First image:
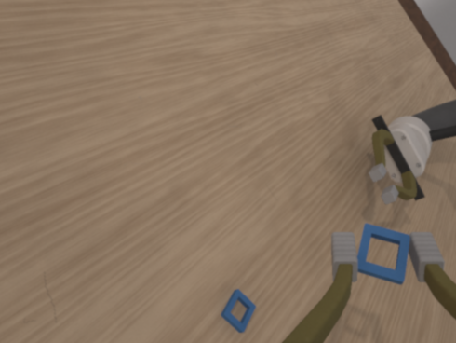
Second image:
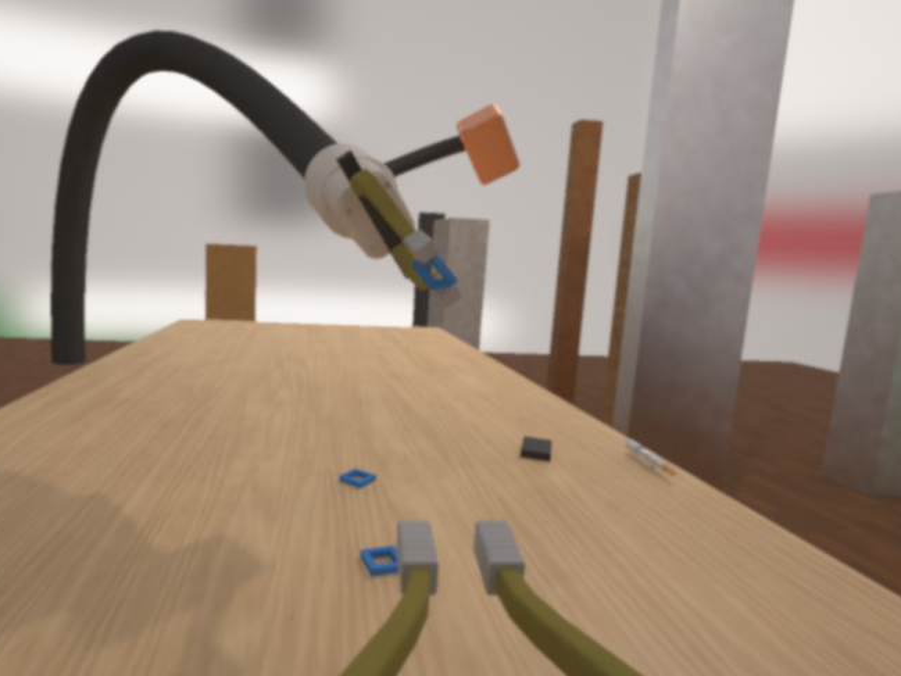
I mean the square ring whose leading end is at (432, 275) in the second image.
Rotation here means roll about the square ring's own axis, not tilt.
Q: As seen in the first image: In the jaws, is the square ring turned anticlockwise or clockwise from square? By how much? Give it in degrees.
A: 16° clockwise

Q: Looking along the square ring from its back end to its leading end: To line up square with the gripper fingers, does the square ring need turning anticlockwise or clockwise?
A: Anticlockwise
